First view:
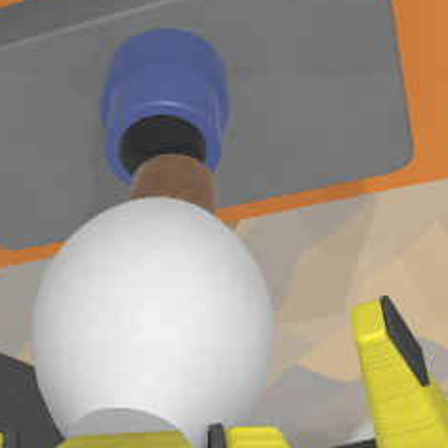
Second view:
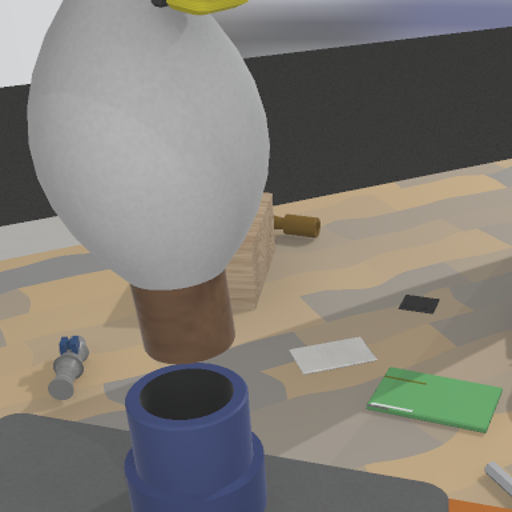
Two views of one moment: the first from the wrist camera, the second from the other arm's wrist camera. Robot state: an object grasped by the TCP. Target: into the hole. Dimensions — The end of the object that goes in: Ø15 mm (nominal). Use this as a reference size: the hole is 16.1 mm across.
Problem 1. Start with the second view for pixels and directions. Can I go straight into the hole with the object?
Not yet. Tilt the object's back end 4° right and 4° towards the camera, pivoting on its tip. Shift the object 1.6 mm left and 1.7 mm away from the camera. Then push it straight in.
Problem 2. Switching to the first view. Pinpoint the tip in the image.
(175, 187)
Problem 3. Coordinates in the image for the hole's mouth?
(162, 151)
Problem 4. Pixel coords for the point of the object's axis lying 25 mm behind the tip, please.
(157, 289)
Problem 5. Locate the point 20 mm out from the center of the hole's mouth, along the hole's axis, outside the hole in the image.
(159, 222)
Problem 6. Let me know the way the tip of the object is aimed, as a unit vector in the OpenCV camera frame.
[0.20, -0.59, 0.78]
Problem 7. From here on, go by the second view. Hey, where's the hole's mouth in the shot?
(186, 393)
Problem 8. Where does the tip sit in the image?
(190, 343)
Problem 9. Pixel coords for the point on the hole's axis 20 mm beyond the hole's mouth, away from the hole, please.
(173, 288)
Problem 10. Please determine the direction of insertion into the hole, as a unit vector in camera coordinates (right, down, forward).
[-0.01, 0.83, 0.56]
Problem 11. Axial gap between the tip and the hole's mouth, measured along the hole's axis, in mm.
10.6 mm
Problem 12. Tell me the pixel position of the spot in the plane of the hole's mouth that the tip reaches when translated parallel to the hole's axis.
(197, 397)
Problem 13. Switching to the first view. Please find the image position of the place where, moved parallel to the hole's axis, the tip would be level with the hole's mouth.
(175, 152)
